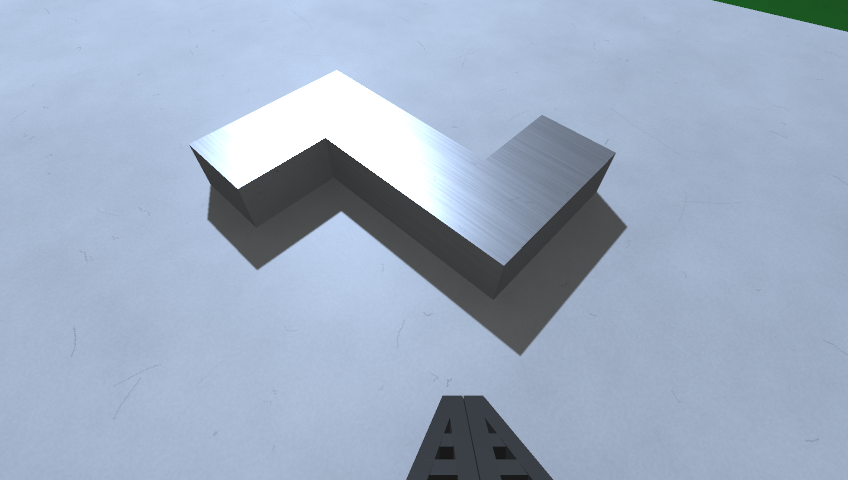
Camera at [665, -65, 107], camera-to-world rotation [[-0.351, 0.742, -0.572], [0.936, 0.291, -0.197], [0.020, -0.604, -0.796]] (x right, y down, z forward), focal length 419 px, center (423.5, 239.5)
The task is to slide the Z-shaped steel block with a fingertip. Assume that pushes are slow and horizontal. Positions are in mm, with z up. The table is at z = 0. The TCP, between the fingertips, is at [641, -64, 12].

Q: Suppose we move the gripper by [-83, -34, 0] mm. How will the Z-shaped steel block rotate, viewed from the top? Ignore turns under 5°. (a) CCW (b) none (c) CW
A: a

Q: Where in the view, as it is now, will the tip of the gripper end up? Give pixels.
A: [439, 147]

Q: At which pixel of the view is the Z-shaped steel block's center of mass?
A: [404, 169]
